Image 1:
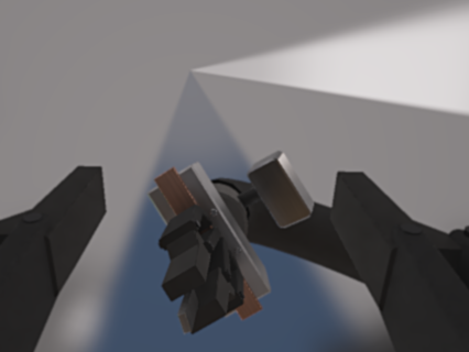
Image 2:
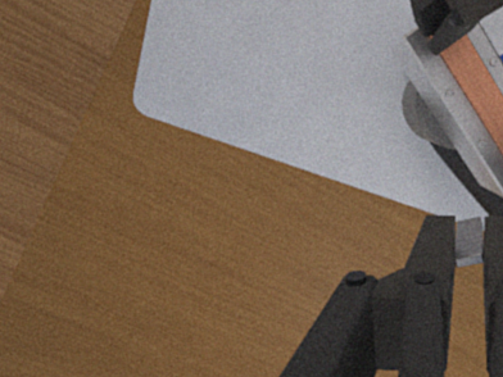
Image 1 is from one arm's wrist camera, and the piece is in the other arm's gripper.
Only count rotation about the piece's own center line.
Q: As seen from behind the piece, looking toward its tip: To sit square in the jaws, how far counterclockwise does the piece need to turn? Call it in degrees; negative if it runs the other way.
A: -13.6

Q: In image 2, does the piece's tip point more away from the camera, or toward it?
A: Away

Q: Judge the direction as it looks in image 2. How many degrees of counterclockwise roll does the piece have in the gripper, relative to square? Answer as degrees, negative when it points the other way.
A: 13.6

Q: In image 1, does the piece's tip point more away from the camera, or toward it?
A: Toward

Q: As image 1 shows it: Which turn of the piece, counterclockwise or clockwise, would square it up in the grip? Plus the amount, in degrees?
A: Counterclockwise, 13.6°

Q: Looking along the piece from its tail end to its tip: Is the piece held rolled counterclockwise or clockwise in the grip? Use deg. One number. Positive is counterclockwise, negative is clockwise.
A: 13.6
